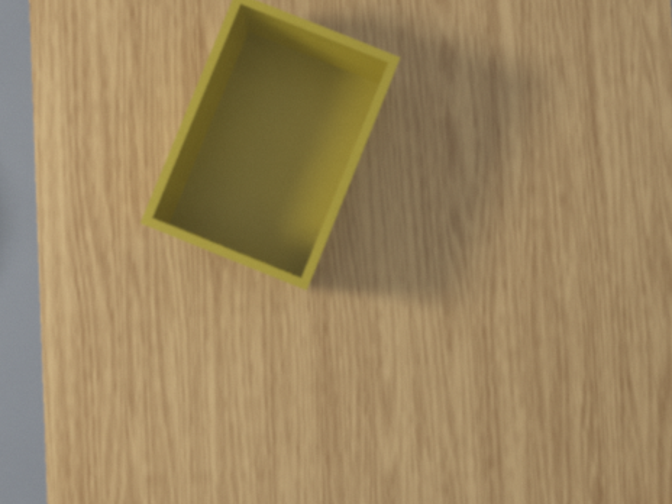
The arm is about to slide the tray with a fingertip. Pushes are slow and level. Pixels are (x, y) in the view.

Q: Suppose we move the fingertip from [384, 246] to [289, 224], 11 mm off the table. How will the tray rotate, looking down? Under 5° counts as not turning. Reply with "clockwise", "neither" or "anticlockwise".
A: clockwise
